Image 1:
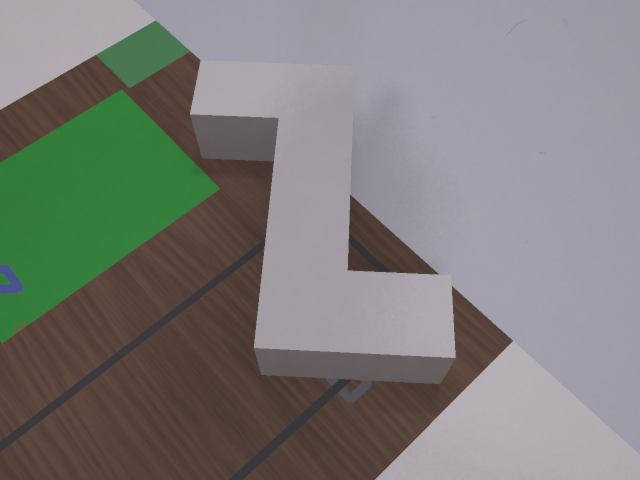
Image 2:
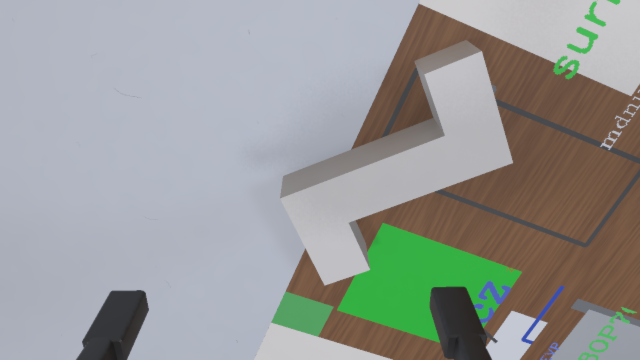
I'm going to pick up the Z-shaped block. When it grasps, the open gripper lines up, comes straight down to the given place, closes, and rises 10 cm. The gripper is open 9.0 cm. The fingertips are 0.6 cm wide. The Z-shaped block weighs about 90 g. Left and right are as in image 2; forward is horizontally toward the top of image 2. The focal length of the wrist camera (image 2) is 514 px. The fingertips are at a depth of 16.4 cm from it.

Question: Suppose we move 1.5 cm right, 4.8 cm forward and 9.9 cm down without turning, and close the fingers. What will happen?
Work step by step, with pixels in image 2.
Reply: Open fingertips: [229, 73] and [428, 71]
Their height above the table: 0.7 cm
Way in: a finger hits the Z-shaped block at [439, 91].
Answer: A finger hits the Z-shaped block on the way in.

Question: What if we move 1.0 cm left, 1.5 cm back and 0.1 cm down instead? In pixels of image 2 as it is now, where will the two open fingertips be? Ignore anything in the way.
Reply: [125, 335] and [394, 332]

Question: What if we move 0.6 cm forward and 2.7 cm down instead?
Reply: [167, 238] and [416, 235]

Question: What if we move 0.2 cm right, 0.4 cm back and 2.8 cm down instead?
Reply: [176, 260] and [418, 257]

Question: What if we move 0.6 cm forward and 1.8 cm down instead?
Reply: [160, 253] and [421, 250]

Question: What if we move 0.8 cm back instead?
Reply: [151, 321] and [427, 317]

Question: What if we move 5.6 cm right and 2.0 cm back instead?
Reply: [323, 347] and [591, 344]
